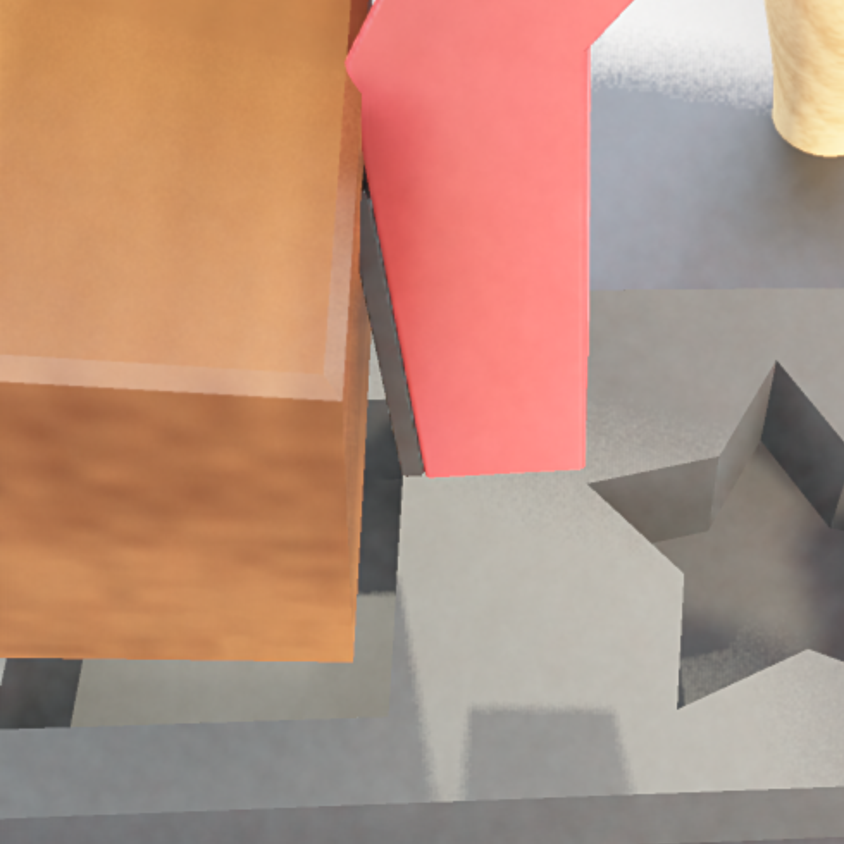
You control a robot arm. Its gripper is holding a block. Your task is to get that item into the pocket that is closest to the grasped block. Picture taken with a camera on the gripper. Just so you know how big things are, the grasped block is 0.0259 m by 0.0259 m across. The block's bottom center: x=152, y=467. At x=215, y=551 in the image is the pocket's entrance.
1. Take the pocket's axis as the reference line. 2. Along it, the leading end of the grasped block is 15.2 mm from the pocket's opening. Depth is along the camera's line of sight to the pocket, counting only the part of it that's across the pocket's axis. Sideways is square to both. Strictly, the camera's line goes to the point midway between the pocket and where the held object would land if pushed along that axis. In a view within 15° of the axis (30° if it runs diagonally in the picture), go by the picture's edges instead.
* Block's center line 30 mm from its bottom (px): x=45, y=145
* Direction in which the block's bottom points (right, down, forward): [-0.22, 0.43, 0.88]
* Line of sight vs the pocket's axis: 31.7°
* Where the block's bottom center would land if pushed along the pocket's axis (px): x=216, y=574

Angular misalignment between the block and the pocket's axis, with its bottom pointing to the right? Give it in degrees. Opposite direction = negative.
-5.8

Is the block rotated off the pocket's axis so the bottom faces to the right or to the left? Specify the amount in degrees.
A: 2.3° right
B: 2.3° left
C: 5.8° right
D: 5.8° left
D

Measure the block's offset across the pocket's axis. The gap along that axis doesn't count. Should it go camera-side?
No.

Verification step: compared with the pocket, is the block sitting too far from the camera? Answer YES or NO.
NO

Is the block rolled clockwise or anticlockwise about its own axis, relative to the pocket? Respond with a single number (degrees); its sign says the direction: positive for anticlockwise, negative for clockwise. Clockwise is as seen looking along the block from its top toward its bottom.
0.7

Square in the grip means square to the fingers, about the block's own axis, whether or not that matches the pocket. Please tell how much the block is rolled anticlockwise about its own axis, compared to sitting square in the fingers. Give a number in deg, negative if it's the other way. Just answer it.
-0.1

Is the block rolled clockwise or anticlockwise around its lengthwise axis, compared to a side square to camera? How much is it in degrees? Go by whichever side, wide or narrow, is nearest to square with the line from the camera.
Clockwise, 21.6°

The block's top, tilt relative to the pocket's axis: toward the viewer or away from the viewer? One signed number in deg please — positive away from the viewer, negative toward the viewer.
-8.0

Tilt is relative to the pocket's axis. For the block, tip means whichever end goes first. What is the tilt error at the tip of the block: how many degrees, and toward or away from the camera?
8.0° away from the camera
